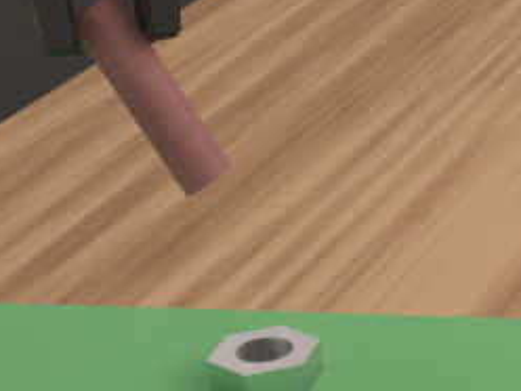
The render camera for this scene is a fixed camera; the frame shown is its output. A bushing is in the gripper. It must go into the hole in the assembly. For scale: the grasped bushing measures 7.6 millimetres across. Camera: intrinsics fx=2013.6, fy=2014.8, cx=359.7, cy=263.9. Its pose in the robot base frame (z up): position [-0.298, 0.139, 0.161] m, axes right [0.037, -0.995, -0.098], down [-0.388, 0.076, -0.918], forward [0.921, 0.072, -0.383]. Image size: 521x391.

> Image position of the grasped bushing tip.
(209, 181)
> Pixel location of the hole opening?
(264, 349)
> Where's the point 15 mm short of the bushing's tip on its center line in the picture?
(147, 89)
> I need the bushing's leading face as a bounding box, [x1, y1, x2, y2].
[186, 165, 232, 196]
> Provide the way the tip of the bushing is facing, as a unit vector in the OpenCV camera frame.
[0.55, 0.82, 0.15]
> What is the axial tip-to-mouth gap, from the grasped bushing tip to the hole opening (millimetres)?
24.6
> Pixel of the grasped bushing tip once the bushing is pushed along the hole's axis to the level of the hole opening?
(232, 344)
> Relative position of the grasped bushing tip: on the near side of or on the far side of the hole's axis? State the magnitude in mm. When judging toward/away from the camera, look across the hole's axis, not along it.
3.2 mm to the far side
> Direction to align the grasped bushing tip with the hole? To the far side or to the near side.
near side
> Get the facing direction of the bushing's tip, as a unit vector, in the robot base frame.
[-0.16, -0.47, -0.87]
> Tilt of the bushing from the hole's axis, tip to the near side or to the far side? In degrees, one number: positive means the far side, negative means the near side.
-14.4
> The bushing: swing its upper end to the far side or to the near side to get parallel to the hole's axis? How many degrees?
14.4° to the near side
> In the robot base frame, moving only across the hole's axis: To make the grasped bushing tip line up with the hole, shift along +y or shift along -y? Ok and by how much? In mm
4.8 mm -y
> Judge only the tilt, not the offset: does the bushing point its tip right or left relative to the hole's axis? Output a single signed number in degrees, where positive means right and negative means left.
26.4
